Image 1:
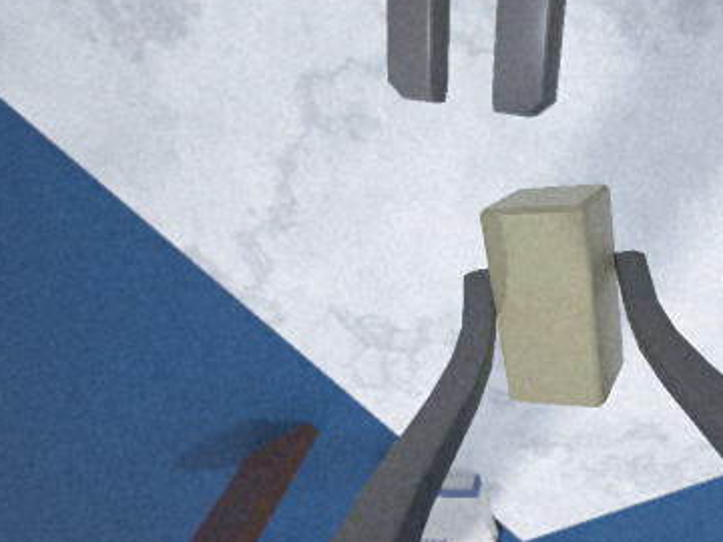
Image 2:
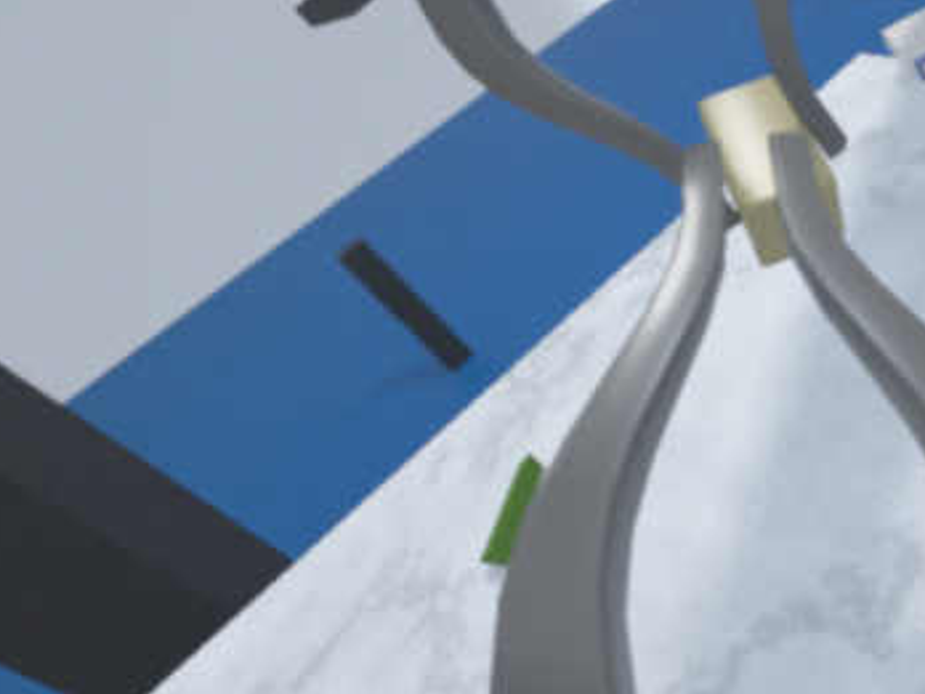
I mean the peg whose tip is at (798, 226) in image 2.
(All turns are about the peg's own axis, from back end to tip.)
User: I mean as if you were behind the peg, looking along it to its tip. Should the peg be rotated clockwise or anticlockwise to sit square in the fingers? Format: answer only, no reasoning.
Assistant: Clockwise
